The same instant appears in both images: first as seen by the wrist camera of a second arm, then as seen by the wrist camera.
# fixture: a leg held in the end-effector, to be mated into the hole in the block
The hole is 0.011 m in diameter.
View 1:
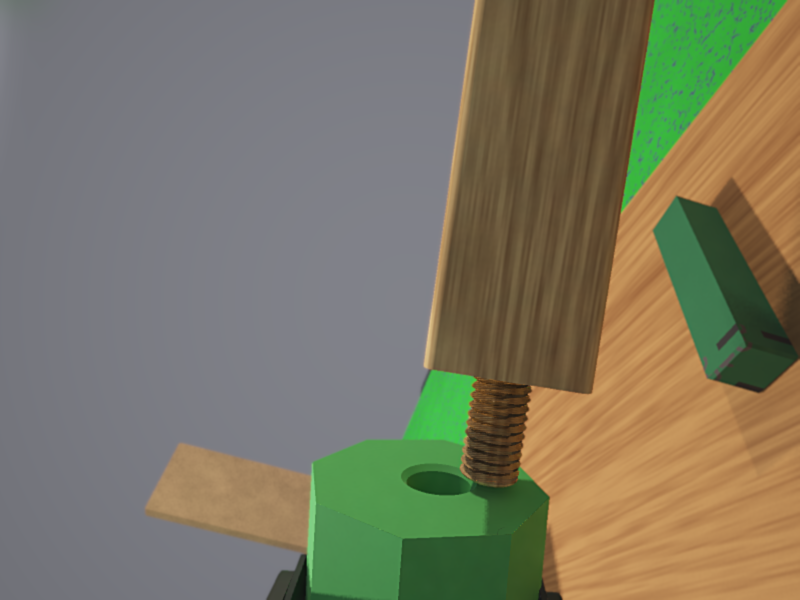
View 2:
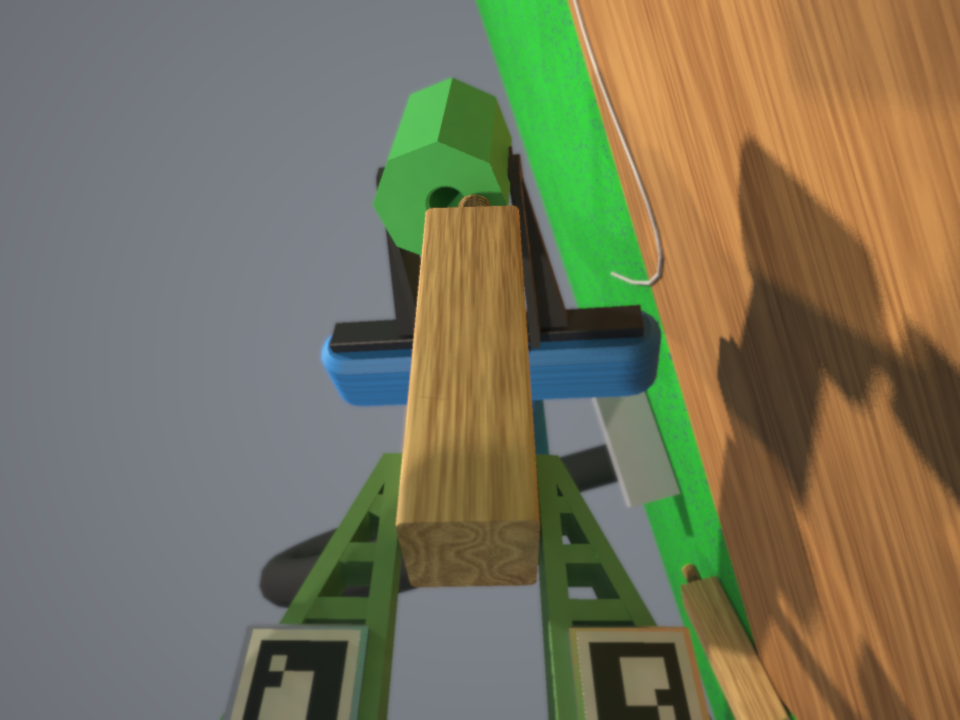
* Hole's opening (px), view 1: [438, 478]
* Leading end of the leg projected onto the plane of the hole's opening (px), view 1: [487, 485]
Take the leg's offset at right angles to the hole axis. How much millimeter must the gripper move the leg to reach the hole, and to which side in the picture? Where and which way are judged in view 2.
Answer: 8.1 mm to the left
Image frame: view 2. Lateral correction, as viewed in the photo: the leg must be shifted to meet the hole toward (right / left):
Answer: Left
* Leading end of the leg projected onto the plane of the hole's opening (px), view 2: [474, 205]
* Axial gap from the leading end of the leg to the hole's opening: 1.8 mm
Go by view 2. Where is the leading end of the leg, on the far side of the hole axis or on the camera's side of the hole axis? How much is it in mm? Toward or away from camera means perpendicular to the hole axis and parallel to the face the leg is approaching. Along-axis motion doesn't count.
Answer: 1.5 mm to the camera's side
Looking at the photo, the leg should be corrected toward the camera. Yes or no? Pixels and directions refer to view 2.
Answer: No
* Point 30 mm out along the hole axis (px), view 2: [436, 264]
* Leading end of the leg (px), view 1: [488, 474]
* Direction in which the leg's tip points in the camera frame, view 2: [0.00, -0.71, 0.71]
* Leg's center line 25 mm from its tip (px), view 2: [473, 259]
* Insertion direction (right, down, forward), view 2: [0.06, -0.70, 0.71]
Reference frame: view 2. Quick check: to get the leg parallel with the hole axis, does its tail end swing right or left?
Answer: Left
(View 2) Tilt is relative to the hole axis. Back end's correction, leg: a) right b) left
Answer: b
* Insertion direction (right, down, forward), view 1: [-0.07, 0.99, 0.10]
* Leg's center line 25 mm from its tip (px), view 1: [510, 328]
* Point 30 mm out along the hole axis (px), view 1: [452, 303]
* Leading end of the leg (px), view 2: [474, 208]
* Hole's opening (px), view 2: [447, 205]
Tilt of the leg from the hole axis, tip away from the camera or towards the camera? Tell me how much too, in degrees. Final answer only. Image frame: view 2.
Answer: 0°
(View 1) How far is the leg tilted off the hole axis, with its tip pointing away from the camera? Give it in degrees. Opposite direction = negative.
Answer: +1
